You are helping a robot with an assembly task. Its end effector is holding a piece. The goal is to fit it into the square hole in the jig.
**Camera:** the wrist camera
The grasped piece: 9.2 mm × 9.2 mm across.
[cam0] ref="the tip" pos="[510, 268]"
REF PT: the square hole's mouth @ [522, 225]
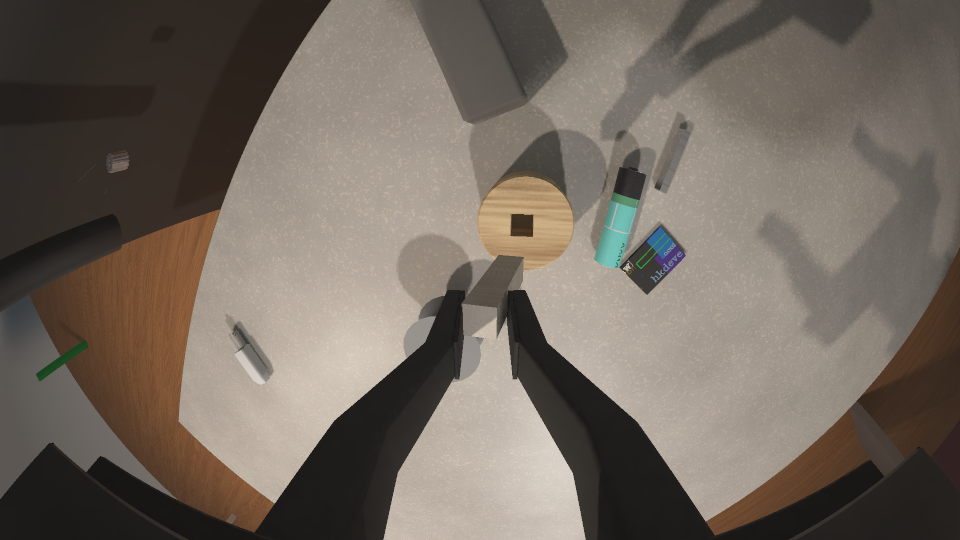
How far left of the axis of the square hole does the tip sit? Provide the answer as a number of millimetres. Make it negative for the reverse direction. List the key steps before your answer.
Tip at [510, 268], square hole at [522, 225]
Gap along the axis ≈ 35.1 mm
Pushed straight in, it lands at [514, 242]
Its miss has a component of 7.0 px left
Scale that way ≈ 2.2 px/mm
Offset = 7.0 / 2.2 = 3.2 mm
Final answer: +3.2

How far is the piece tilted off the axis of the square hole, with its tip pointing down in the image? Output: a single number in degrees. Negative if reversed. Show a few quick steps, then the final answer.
Tip at [510, 268]
30 mm back along its center line: [490, 302]
If it were straight, that would be at [505, 303]
The difference has a component of 0.2 px up in the image
At about 3.15 px/mm, that's 0.2 / 3.15 = 0.1 mm
Its back end leans asin(0.1 / 30) = 0° that way
Final answer: 0

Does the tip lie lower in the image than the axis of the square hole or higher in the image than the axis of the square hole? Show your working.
Tip at [510, 268], square hole at [522, 225]
Gap along the axis ≈ 35.1 mm
Pushed straight in, it lands at [514, 242]
Its miss has a component of 16.9 px down in the image
Scale that way ≈ 2.13 px/mm
Offset = 16.9 / 2.13 = 7.9 mm
Final answer: Lower

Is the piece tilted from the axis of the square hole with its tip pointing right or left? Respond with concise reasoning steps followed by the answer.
Tip at [510, 268]
30 mm back along its center line: [490, 302]
If it were straight, that would be at [505, 303]
The difference has a component of 15.0 px left
At about 3.49 px/mm, that's 15.0 / 3.49 = 4.3 mm
Its back end leans asin(4.3 / 30) = 8° that way, so its tip points right
Final answer: Right
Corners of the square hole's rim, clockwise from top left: [510, 213], [533, 214], [532, 236], [510, 235]
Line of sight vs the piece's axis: 22°
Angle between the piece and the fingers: 15°
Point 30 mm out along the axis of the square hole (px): [520, 243]
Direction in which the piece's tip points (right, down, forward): [0.27, -0.33, 0.90]
